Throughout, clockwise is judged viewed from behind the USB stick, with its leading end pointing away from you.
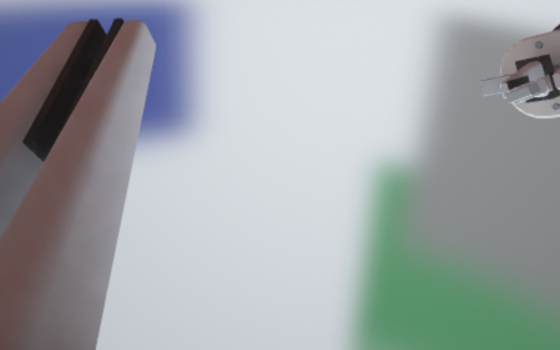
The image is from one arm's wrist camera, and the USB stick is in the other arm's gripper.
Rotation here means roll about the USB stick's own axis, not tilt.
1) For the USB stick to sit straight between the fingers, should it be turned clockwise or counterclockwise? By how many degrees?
11° counterclockwise

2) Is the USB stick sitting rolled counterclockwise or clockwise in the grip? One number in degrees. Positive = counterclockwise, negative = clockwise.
-11
